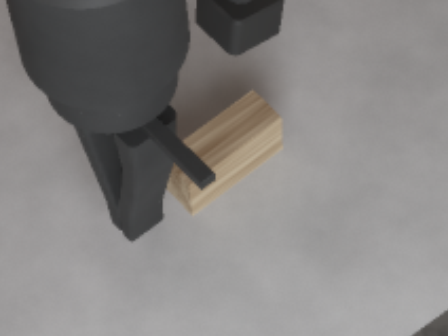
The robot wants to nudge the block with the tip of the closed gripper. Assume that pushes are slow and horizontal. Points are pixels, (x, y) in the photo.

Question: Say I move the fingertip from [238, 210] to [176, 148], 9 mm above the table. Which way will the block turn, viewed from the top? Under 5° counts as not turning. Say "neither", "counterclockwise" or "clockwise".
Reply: clockwise
